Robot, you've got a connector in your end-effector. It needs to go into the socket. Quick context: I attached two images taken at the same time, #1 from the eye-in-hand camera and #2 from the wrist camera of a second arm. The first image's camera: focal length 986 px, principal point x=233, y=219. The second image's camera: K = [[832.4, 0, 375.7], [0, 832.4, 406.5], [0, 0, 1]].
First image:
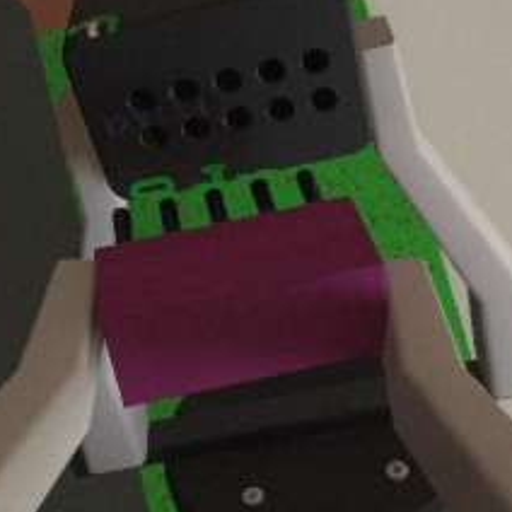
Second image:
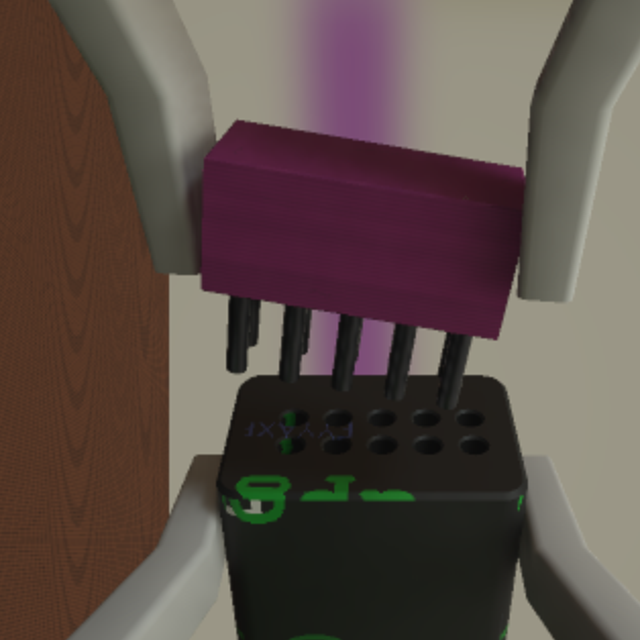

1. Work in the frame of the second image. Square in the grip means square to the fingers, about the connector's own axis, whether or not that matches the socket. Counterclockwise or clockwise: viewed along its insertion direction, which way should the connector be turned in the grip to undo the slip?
It should be turned clockwise in the grip.
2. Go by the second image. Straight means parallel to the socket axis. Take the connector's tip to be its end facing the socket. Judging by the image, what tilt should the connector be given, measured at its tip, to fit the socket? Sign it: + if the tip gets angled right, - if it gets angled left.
8°
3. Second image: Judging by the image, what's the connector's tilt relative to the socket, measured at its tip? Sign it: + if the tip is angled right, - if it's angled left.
-8°
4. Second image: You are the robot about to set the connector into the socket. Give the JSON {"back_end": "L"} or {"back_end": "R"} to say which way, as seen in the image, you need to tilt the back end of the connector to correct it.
{"back_end": "L"}
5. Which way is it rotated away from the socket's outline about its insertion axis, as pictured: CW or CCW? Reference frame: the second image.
CW
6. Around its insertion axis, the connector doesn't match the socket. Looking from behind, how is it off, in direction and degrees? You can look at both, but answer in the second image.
Clockwise by 5°
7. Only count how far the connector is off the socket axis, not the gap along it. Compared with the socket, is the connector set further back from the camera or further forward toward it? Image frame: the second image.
Further forward
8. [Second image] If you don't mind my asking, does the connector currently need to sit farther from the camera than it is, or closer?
farther
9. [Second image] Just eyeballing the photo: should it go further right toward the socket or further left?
It should go further right.
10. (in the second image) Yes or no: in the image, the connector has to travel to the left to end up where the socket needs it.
No
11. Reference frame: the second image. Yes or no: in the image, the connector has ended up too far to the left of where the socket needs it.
Yes
